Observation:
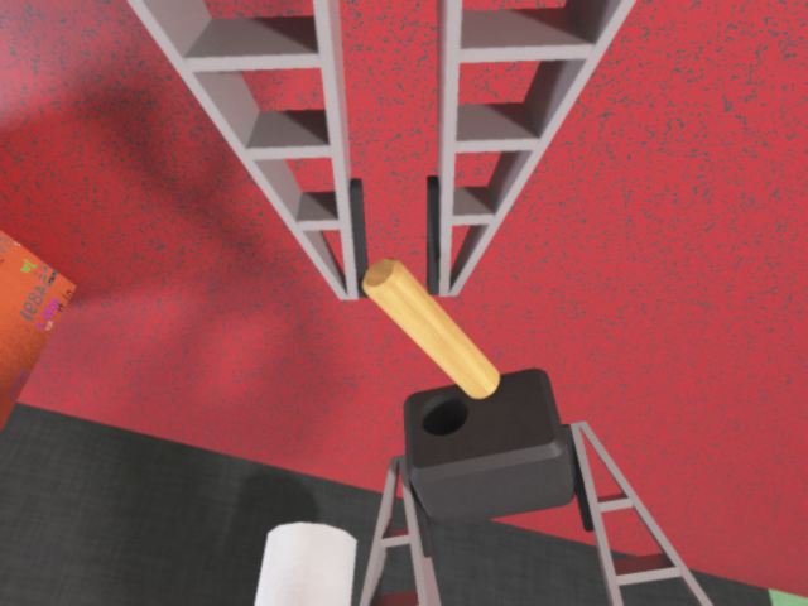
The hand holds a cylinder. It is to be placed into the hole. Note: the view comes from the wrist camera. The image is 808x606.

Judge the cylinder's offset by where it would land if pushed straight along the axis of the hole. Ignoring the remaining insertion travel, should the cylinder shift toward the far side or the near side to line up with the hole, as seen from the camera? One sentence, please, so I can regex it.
It should shift toward the near side.
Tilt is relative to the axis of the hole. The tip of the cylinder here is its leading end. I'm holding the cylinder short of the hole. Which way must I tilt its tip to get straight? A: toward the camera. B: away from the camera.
A
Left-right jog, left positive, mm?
10.6 mm
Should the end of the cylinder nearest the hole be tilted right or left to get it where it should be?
left
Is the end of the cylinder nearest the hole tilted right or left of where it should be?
right
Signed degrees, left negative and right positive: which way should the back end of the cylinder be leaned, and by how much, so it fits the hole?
+16.8°
